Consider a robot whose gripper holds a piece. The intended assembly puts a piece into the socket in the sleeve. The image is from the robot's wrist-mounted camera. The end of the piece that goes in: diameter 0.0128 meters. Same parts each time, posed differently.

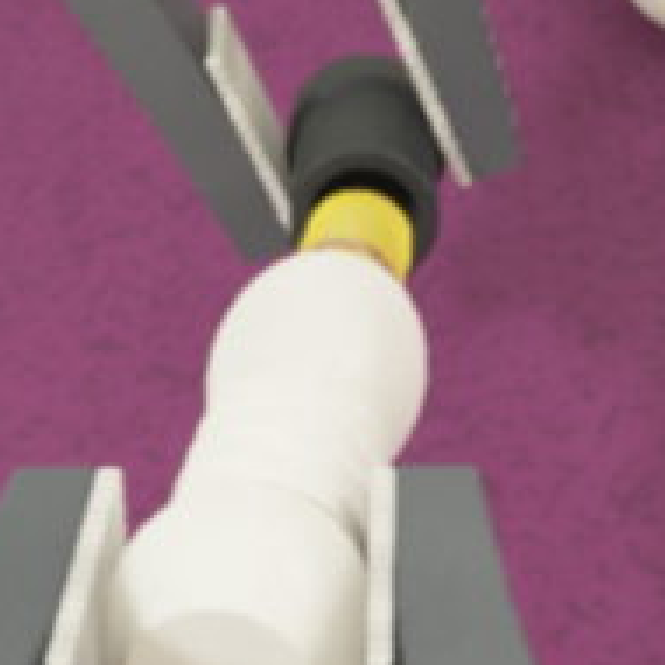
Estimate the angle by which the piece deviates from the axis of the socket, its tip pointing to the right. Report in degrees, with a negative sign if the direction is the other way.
6
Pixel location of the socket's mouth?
(363, 220)
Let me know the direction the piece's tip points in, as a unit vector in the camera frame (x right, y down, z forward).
[0.10, -0.50, 0.86]

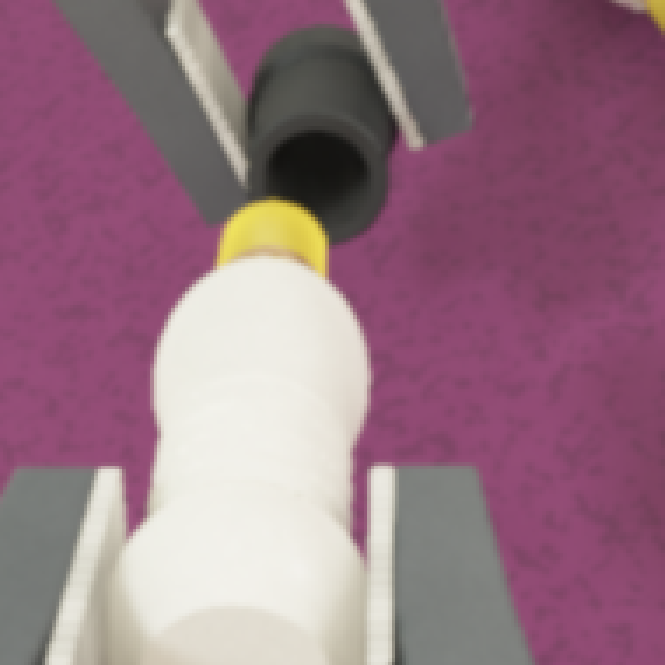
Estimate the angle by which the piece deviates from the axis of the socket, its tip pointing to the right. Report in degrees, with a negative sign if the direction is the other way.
-1
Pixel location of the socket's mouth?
(317, 181)
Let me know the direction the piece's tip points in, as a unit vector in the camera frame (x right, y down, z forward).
[-0.03, -0.48, 0.88]
